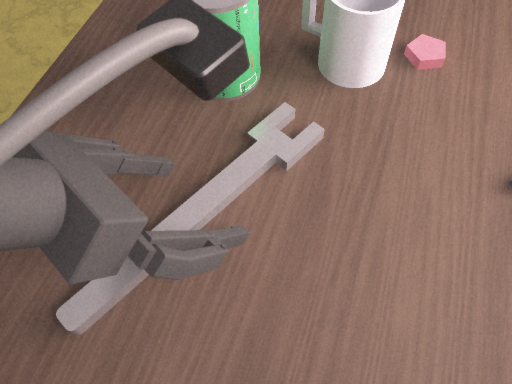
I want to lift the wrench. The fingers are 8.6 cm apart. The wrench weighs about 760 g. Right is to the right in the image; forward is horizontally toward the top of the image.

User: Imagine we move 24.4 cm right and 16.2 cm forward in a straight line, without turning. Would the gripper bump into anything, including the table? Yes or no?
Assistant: Yes
